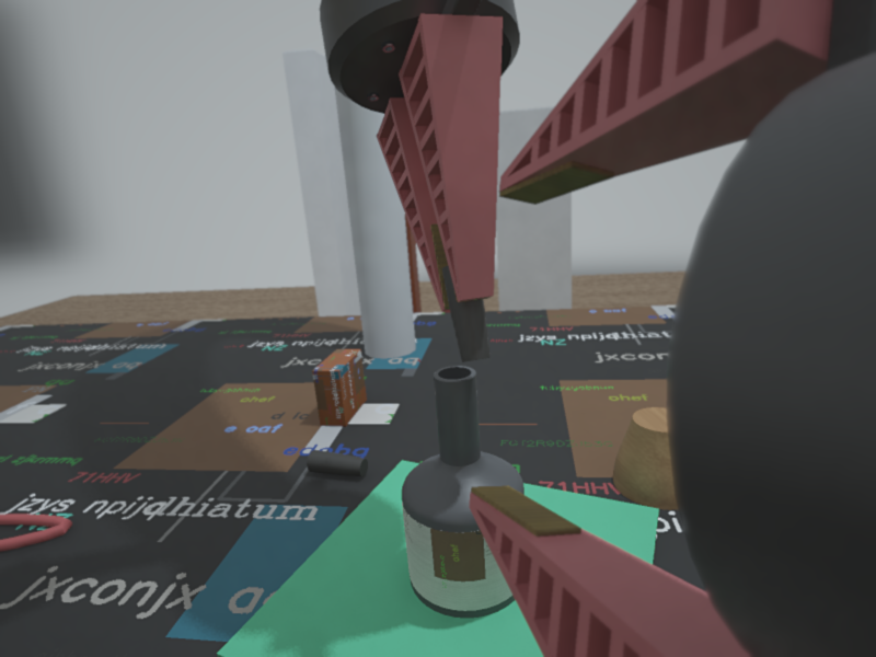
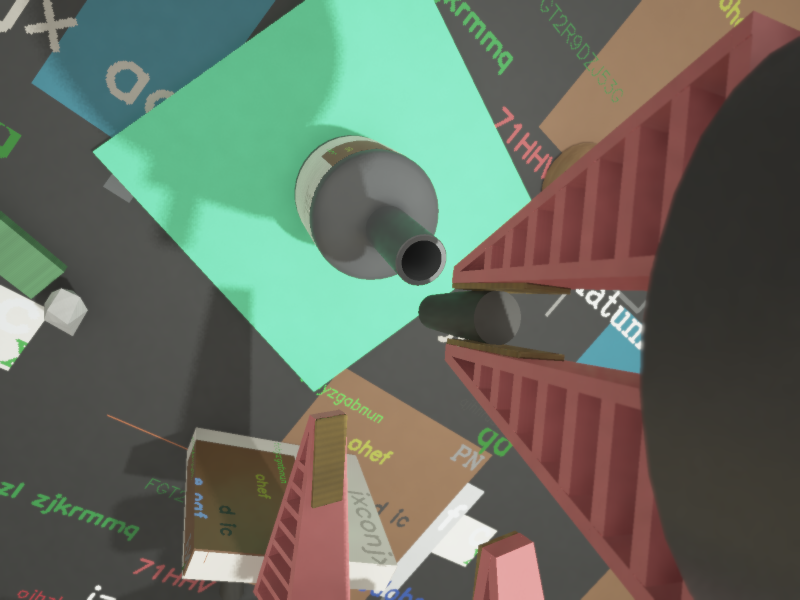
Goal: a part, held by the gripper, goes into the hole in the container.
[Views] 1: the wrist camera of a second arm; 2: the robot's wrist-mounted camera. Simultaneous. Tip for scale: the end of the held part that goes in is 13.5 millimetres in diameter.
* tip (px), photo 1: [476, 360]
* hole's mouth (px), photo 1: [454, 373]
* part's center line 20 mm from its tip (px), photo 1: [467, 309]
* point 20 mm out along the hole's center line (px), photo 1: [451, 326]
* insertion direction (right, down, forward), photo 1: [0.07, 0.96, 0.29]
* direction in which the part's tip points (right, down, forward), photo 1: [0.17, 0.98, -0.08]
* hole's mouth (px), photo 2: [421, 260]
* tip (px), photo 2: [433, 311]
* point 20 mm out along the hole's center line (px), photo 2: [445, 283]
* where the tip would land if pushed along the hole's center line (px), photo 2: [423, 300]
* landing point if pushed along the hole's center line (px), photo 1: [477, 382]
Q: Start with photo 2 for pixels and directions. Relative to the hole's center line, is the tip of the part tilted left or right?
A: left
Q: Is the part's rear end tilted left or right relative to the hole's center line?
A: right
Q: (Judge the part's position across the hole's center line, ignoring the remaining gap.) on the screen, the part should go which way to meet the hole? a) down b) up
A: b
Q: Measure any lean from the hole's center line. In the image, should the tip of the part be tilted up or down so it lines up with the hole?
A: up
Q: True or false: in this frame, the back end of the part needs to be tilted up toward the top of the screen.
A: False
